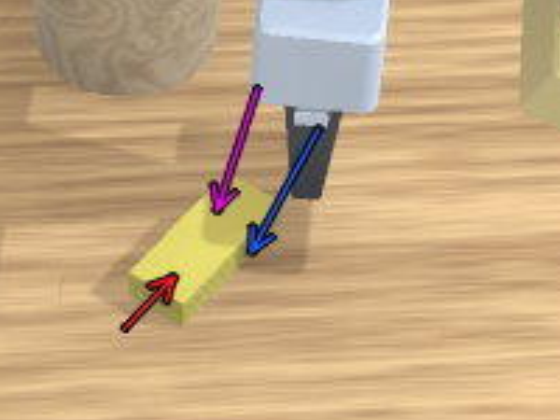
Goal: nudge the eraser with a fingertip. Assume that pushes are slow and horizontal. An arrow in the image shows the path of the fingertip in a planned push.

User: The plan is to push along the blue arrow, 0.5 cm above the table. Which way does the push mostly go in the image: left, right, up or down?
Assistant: down

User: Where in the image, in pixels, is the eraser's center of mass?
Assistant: (204, 248)

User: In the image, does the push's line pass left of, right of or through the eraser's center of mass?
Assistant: Right of it

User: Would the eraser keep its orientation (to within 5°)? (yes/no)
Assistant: no
